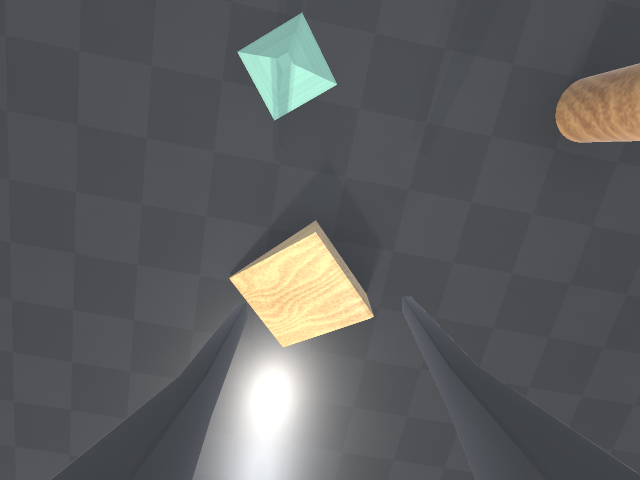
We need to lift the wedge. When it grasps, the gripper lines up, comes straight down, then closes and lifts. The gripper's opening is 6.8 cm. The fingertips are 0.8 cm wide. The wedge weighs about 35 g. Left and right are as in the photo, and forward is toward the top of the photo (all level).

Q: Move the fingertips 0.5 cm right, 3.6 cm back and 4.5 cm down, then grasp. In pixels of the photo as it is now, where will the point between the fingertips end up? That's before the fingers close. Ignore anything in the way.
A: (331, 330)

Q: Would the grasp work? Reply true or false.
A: false
